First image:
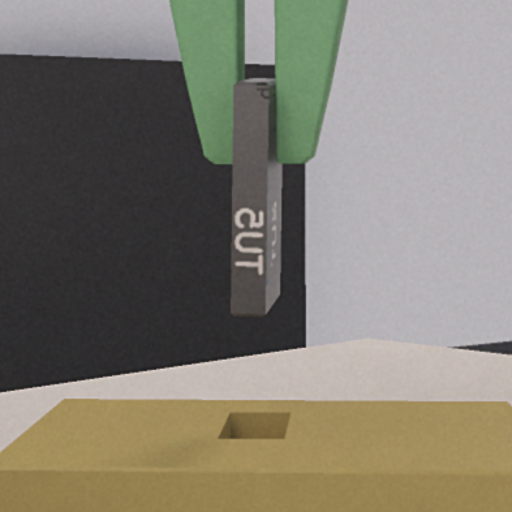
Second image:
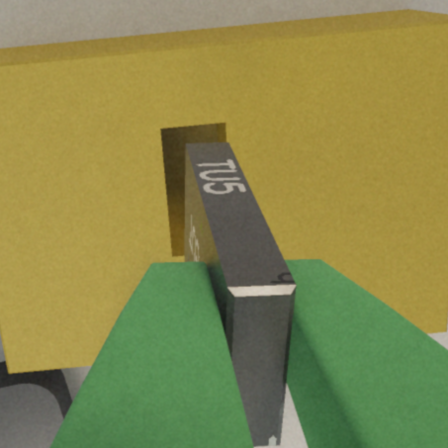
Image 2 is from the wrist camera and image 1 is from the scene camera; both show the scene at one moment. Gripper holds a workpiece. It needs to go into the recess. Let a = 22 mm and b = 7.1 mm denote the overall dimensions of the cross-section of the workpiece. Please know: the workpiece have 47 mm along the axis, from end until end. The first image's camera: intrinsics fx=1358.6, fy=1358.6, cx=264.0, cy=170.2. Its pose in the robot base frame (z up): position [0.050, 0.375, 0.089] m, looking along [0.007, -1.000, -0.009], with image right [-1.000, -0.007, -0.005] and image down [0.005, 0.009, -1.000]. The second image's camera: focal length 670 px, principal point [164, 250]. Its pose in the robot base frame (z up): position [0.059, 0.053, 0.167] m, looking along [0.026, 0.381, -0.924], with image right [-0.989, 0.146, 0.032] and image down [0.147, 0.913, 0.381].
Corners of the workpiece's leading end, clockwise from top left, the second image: [189, 145], [223, 145], [219, 255], [187, 256]
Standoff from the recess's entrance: 24 mm
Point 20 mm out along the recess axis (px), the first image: [255, 327]
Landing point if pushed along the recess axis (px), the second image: [194, 166]
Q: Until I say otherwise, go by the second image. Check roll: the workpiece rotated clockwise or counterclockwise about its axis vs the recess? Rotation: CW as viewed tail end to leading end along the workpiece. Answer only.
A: Clockwise
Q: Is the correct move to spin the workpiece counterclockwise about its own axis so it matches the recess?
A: Yes
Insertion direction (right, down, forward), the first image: [0.01, 1.00, 0.01]
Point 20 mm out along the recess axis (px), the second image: [206, 225]
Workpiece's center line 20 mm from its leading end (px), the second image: [221, 257]
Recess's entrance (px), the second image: [197, 192]
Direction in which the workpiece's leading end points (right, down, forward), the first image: [-0.01, 0.99, 0.10]
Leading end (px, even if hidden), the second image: [205, 203]
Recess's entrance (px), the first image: [256, 424]
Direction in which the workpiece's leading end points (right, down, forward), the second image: [-0.07, -0.46, 0.88]
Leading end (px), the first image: [256, 306]
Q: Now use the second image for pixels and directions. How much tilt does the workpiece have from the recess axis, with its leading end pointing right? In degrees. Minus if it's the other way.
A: 0
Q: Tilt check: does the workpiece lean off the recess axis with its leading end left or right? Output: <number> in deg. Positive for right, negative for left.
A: 0
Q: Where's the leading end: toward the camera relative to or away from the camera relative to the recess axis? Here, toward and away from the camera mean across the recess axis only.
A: Toward
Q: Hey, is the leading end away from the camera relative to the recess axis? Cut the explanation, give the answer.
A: No
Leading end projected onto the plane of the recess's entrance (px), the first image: [256, 419]
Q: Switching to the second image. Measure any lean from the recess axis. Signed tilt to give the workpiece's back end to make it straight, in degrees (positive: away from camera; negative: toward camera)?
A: -5°
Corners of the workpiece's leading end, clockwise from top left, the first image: [250, 296], [276, 297], [262, 317], [234, 316]
